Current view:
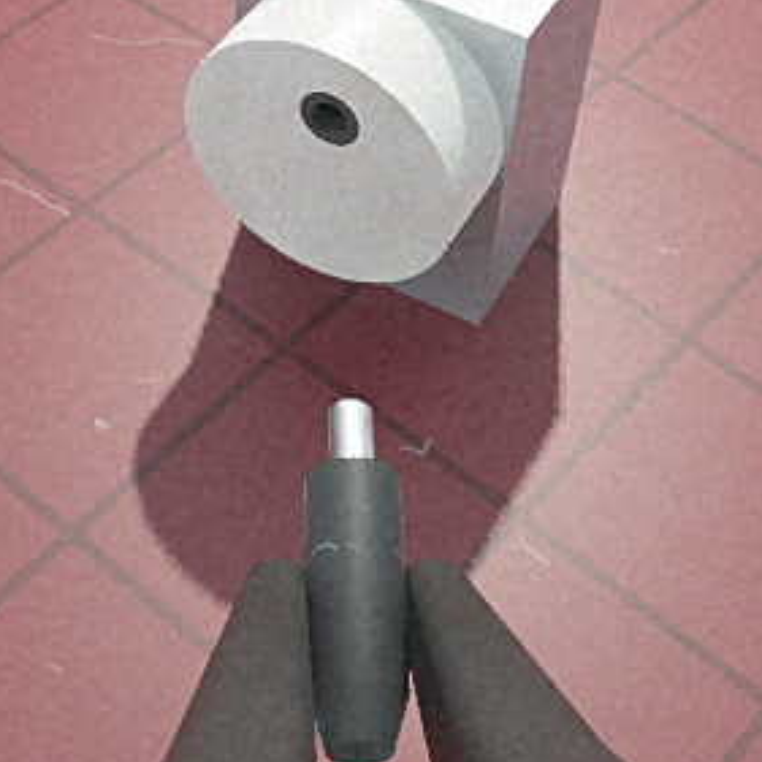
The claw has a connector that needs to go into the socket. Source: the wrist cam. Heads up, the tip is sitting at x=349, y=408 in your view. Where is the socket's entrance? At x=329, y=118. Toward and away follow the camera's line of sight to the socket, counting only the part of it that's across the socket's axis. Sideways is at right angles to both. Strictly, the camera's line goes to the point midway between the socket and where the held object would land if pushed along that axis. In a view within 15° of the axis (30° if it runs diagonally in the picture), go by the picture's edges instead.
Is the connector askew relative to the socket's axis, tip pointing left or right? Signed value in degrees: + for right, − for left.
-27.9
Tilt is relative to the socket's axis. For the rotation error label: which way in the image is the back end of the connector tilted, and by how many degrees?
Right, 27.9°
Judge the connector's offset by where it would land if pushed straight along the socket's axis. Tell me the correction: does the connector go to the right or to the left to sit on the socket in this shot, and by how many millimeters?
To the left, 25 millimeters
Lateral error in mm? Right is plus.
25 mm
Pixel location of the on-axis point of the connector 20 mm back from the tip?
x=354, y=547
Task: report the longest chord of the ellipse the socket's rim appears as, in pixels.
41
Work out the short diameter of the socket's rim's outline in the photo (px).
27
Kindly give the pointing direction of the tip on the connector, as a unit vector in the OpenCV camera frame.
[0.00, -0.87, 0.49]
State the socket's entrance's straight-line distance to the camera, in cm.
21.0 cm
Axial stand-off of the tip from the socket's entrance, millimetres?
38 mm
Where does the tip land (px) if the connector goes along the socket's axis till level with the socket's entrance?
x=481, y=216
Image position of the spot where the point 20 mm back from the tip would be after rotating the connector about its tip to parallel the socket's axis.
x=268, y=527
